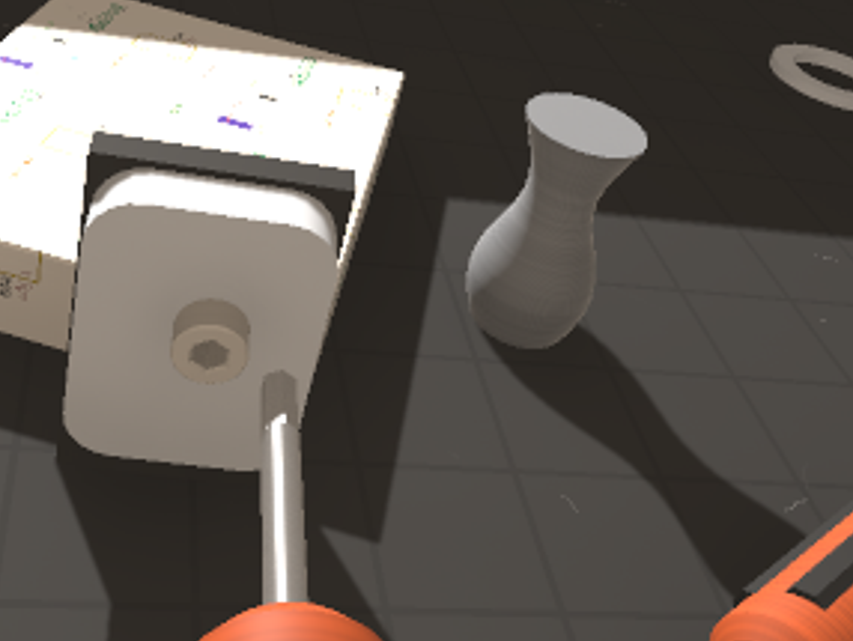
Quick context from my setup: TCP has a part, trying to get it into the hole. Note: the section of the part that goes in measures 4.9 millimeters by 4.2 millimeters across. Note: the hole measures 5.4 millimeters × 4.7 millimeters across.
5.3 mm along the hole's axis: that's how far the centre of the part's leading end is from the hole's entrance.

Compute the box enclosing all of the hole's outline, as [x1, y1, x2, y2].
[191, 342, 227, 370]
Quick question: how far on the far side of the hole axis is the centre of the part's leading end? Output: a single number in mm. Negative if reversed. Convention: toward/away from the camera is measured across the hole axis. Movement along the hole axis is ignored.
-0.8
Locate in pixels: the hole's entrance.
(209, 356)
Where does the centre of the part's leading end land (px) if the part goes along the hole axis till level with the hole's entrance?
(278, 355)
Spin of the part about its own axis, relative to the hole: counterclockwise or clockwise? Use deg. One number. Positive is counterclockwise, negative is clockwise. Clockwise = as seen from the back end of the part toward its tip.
-3
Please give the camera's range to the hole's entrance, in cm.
15.5 cm
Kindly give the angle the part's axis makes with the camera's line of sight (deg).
43
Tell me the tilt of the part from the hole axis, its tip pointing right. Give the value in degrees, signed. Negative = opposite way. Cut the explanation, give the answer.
-1
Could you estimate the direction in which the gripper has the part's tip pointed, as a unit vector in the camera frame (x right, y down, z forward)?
[-0.06, -0.51, 0.86]
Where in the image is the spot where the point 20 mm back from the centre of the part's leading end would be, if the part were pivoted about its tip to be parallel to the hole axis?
(277, 500)
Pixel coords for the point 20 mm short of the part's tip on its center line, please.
(282, 500)
